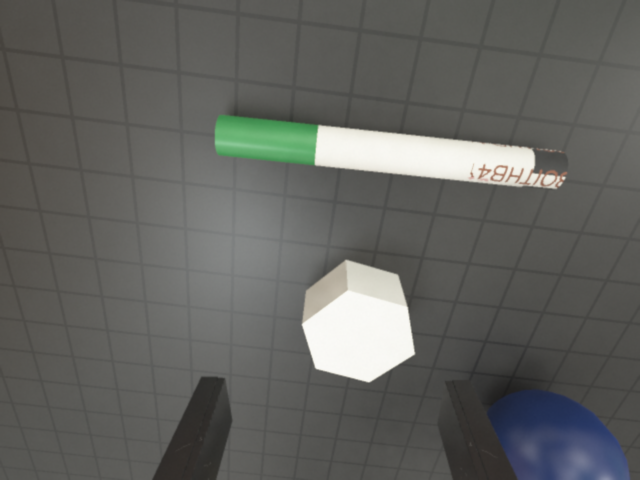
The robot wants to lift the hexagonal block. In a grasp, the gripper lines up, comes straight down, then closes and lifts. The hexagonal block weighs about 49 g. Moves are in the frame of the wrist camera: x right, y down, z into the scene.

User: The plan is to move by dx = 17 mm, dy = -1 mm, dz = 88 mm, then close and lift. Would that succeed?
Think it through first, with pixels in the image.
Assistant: Open fingertips: [299, 330] and [420, 331]
Their height above the table: 3 mm
Way in: clear.
The fingers overlap it by 24 mm from their tips.
Width at the pads: 49 mm
Once gripped, the pads press on it about 5° from head-on.
Weight: about 49 g
Center of mass: [357, 320], 15 mm horizontally from the middle of where it's gripped
The pads can hold that.
Answer: Yes

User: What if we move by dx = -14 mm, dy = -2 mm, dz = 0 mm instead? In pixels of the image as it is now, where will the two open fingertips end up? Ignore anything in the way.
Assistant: [185, 391] and [395, 394]

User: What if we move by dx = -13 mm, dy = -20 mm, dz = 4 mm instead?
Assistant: [191, 330] and [393, 332]
